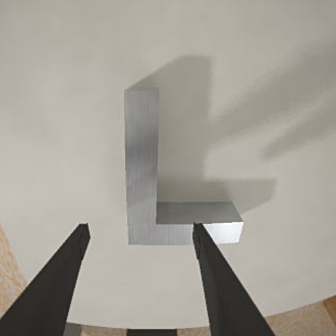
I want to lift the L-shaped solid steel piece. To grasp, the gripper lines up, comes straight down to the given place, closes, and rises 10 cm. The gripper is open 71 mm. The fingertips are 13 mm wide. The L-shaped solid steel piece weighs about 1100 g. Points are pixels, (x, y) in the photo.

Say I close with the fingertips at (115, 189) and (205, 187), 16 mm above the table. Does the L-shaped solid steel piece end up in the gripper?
Yes.
